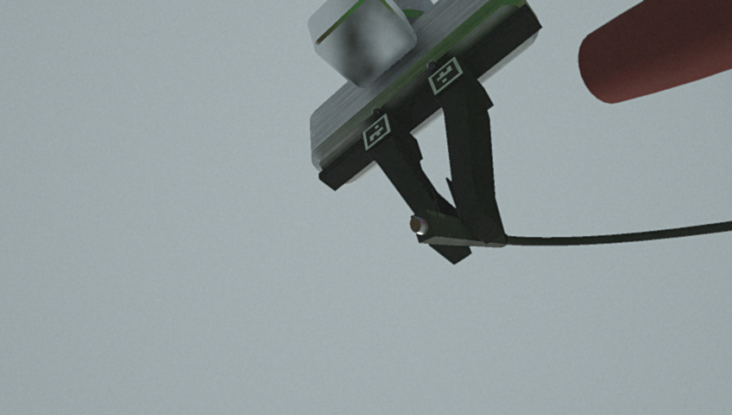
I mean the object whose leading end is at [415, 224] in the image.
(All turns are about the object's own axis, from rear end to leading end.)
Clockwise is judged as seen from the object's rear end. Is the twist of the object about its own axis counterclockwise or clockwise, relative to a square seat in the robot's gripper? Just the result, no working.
Counterclockwise
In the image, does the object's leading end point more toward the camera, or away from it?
Toward
